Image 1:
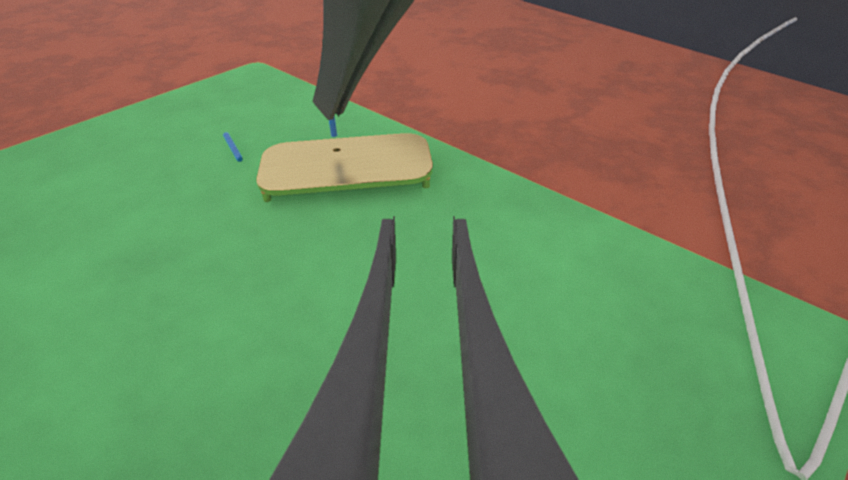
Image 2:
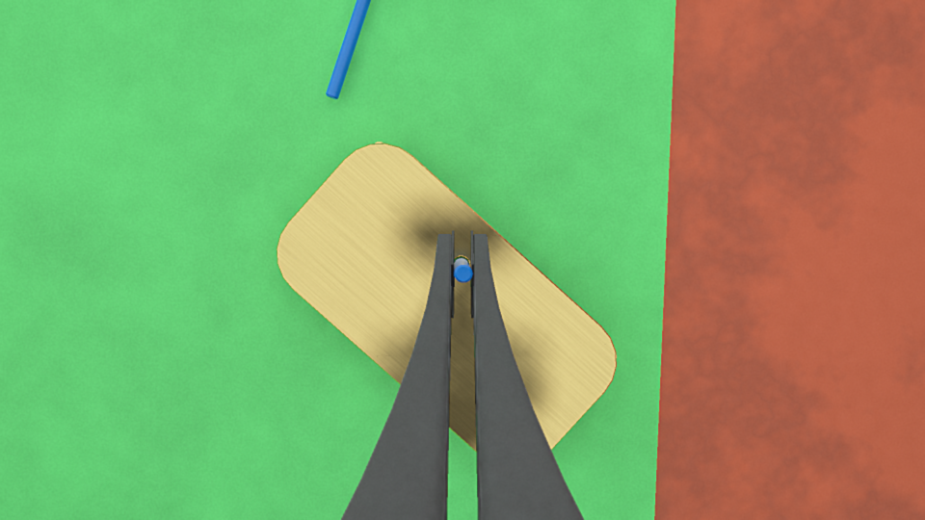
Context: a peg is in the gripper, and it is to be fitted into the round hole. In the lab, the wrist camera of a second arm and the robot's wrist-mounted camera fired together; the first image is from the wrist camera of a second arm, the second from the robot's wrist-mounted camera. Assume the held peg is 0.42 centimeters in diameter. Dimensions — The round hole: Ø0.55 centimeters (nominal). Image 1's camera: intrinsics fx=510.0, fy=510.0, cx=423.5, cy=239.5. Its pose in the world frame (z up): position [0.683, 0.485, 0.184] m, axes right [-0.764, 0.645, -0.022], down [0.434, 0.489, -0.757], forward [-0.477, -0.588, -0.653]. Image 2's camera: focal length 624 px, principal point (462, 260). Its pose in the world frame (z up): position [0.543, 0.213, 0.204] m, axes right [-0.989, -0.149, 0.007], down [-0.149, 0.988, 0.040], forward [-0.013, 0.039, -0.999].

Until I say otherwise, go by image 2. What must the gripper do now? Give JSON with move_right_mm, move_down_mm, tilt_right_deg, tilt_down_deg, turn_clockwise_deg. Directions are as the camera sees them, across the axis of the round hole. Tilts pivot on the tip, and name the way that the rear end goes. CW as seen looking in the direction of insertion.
{"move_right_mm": 0.0, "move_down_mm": 0.4, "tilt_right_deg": 0, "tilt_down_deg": 0, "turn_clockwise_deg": 0}
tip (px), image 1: (334, 136)
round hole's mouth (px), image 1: (336, 149)
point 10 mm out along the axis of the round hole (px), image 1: (334, 136)
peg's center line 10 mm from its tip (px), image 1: (332, 121)
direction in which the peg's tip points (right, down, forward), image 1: [0.02, 0.76, 0.65]
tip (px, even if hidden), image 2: (461, 265)
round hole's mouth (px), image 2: (461, 265)
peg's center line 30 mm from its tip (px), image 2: (462, 271)
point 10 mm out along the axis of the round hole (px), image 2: (461, 266)
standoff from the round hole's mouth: 10.0 mm
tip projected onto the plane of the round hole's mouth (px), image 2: (461, 263)
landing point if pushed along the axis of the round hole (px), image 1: (336, 149)
